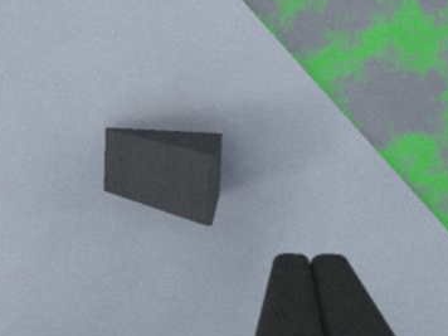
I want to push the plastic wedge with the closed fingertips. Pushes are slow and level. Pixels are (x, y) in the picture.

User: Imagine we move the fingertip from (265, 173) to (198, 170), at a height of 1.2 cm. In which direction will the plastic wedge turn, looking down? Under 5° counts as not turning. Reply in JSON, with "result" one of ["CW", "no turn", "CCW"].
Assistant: {"result": "no turn"}
